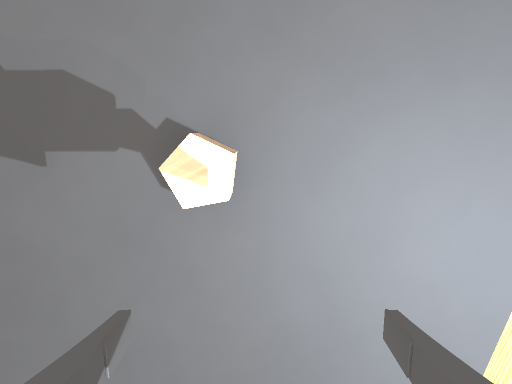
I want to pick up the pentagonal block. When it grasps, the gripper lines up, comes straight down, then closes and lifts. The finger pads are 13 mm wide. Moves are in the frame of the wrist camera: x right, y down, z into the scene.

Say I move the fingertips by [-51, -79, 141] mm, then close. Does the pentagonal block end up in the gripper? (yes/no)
yes

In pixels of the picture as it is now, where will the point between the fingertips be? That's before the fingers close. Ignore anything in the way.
[195, 158]

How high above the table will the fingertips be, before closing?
9 mm

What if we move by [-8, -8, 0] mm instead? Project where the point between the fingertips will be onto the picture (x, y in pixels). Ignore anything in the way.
[236, 302]

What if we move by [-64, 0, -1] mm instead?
[91, 324]
